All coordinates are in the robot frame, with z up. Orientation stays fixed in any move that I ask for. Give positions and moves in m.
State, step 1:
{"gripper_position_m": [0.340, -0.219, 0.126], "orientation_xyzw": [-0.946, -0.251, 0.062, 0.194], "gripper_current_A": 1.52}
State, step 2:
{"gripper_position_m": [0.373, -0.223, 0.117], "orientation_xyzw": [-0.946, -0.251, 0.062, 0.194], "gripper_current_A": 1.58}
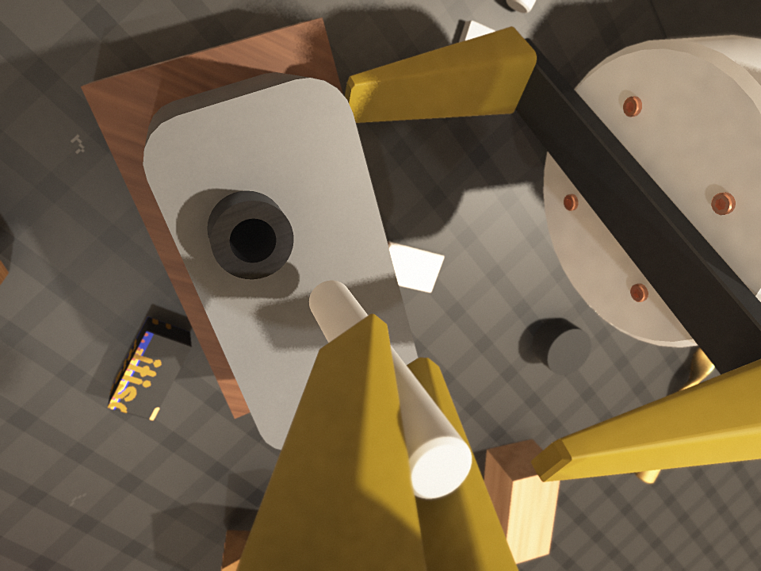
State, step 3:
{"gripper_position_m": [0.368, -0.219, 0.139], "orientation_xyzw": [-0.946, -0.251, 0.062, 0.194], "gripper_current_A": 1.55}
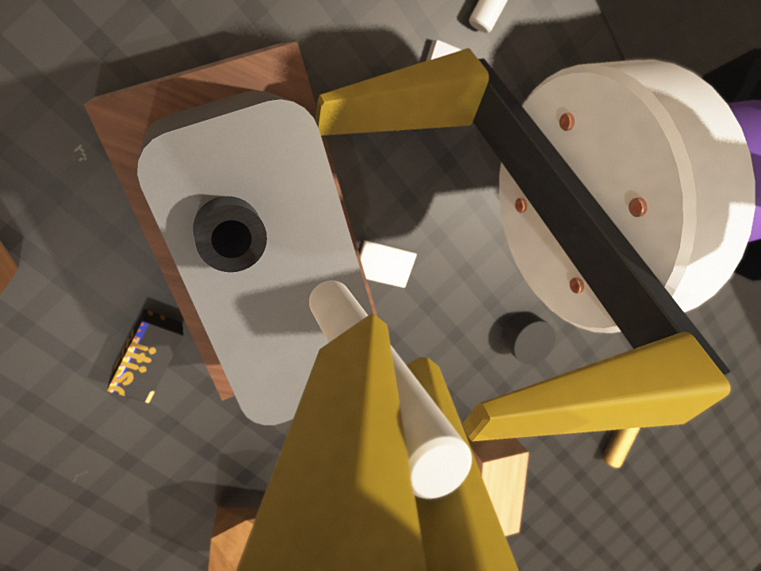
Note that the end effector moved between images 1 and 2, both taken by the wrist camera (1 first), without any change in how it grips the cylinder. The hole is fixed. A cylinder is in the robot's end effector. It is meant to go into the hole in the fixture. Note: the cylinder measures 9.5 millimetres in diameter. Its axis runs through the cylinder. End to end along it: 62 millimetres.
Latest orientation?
[-0.946, -0.251, 0.062, 0.194]
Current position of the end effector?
[0.368, -0.219, 0.139]
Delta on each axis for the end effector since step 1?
[0.028, 0.000, 0.013]
